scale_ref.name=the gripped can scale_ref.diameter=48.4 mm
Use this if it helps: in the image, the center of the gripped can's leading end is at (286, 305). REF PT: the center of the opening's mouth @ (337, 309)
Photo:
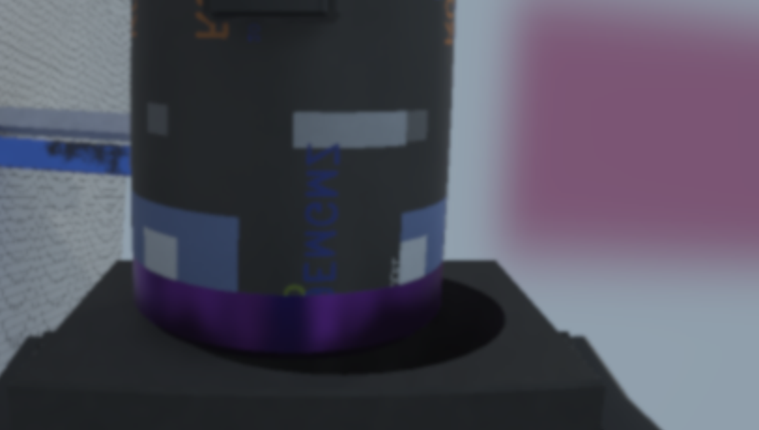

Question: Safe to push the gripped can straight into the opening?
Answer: No. Move the gripped can 8 mm to the right. Then push it straight in.
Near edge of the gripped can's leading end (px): (281, 359)
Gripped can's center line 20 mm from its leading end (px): (289, 182)
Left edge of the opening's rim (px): (171, 307)
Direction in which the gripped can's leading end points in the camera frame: [-0.03, 0.99, 0.16]
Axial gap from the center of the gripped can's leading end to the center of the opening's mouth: 1 mm
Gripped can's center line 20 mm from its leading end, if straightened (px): (285, 181)
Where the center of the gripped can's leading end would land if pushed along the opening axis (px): (286, 310)
